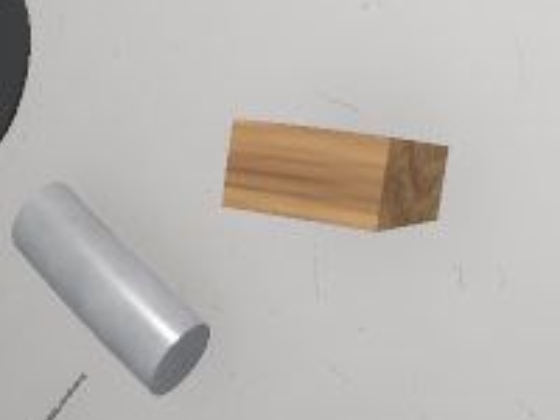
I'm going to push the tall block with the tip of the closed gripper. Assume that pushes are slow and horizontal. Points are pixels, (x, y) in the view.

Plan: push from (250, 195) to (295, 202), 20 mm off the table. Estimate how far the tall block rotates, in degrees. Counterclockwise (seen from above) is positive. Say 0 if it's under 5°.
14
